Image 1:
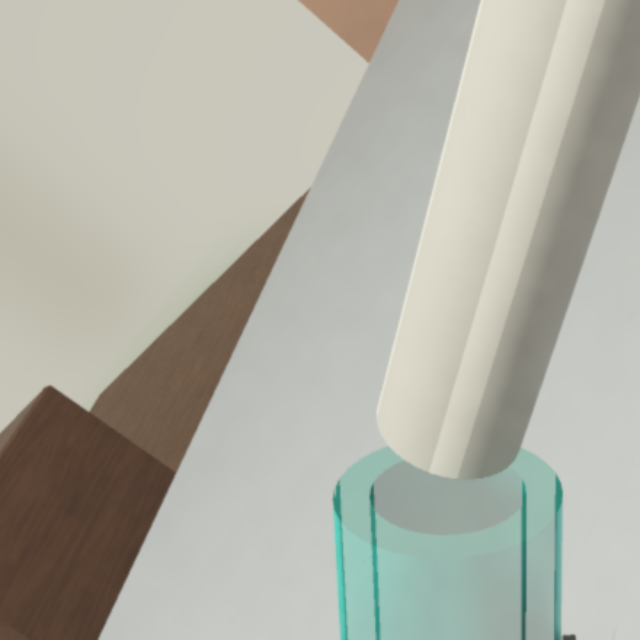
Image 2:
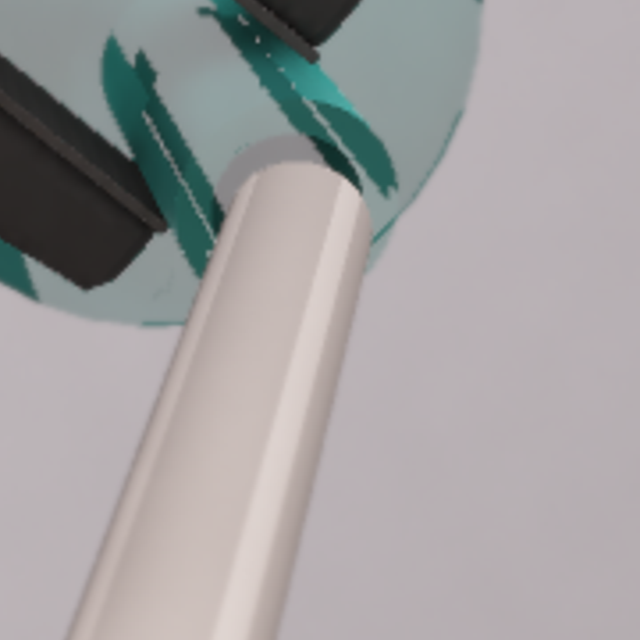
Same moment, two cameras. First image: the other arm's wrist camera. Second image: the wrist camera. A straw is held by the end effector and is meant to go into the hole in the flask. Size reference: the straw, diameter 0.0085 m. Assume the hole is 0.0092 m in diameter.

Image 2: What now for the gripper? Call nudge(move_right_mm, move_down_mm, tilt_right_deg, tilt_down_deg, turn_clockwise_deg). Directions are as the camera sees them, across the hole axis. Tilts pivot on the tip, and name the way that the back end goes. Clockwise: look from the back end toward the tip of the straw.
nudge(0.2, 0.0, 18, -3, 0)
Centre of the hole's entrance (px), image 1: (448, 490)
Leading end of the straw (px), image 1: (449, 426)
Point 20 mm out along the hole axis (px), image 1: (441, 160)
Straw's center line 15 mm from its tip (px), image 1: (515, 202)
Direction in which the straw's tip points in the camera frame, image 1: [-0.24, 0.86, 0.45]
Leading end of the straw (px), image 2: (298, 230)
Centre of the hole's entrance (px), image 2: (287, 207)
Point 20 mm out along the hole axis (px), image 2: (366, 328)
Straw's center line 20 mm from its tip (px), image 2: (254, 372)
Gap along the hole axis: 4.3 mm
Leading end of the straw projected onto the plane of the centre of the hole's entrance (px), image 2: (283, 207)
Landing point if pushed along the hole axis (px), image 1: (450, 492)
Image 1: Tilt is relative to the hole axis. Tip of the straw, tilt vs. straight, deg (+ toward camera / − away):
-12°
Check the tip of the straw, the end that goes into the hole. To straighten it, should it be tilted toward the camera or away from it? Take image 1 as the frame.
Toward the camera
